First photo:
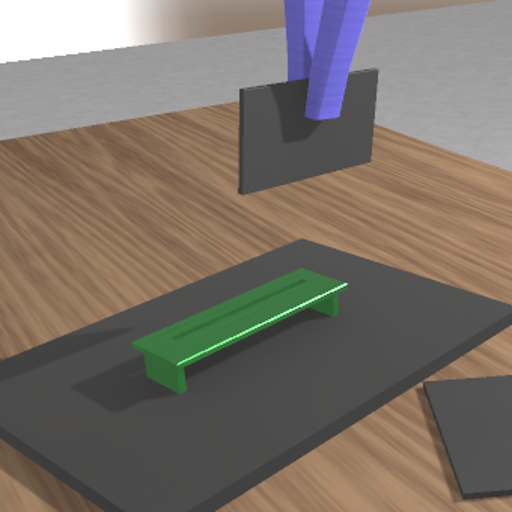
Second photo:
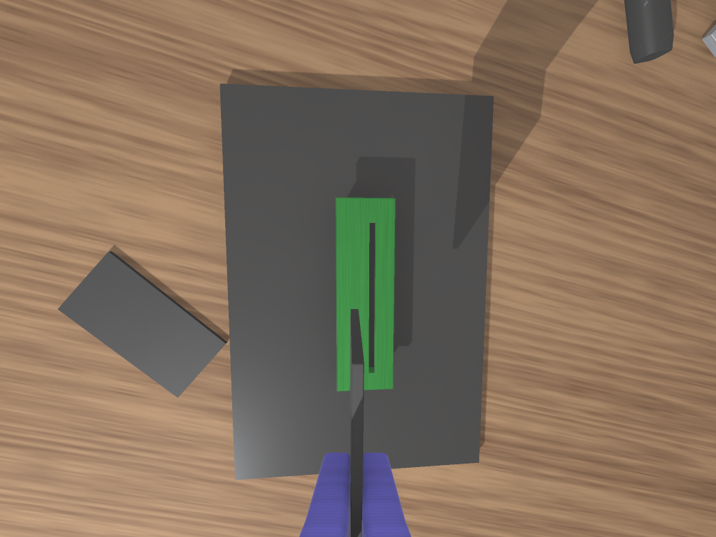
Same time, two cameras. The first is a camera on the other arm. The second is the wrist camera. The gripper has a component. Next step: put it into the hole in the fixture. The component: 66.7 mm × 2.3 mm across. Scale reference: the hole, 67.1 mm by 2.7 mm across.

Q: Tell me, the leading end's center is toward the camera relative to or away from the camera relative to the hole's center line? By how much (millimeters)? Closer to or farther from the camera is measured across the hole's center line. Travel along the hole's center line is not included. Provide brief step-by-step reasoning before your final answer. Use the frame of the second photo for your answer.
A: The second photo: leading end at (353, 414), hole at (372, 299)
The first photo: leading end at (308, 177), hole at (243, 307)
Let g be the gap along the axis, d the offset away from the second photo's camera, and s the offset to the right in the second photo
s ≈ -20.3 mm
In the second photo it looks 24.6 mm out along the axis: 0.24 g + 0.93 d + 0.28 s = 24.6
In the first photo it looks 45.4 mm out along the axis: 0.91 g + 0.37 d + 0.22 s = 45.4
Solving: g = 46.4 mm, d = 20.6 mm
So: 20.6 mm away

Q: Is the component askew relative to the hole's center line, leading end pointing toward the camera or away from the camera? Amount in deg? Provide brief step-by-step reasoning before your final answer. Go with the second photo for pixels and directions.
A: Leading end at (353, 414)
30 mm back along its center line: (356, 498)
If it were straight, that would be at (366, 490)
The difference has a component of 4.5 px away from the camera
At about 4.25 px/mm, that's 4.5 / 4.25 = 1.1 mm
Its back end leans asin(1.1 / 30) = 2° that way, so its leading end points toward the camera
So: 2° toward

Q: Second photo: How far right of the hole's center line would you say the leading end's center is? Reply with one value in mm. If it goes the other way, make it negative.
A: -20.3

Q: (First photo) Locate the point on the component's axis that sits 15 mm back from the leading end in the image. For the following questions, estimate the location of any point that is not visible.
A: (311, 136)

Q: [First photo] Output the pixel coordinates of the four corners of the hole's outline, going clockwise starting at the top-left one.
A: (171, 337), (302, 279), (307, 280), (175, 340)

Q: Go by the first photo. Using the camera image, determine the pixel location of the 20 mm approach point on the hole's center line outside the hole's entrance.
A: (238, 258)

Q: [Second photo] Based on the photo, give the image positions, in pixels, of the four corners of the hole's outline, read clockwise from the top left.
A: (369, 223), (375, 223), (374, 372), (368, 372)

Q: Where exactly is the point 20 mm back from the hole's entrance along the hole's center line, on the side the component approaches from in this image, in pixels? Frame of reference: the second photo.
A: (379, 309)

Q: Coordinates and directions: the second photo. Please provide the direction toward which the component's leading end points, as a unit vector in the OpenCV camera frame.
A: [-0.03, -0.16, 0.99]

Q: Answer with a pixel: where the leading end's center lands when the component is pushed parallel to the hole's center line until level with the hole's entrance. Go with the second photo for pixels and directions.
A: (344, 358)

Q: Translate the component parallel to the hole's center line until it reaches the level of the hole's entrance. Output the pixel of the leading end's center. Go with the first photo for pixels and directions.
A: (314, 293)

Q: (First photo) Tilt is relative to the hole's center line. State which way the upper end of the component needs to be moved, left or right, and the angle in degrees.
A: Left, 5 degrees

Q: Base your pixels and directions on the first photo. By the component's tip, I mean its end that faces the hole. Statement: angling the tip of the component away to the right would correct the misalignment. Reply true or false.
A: true
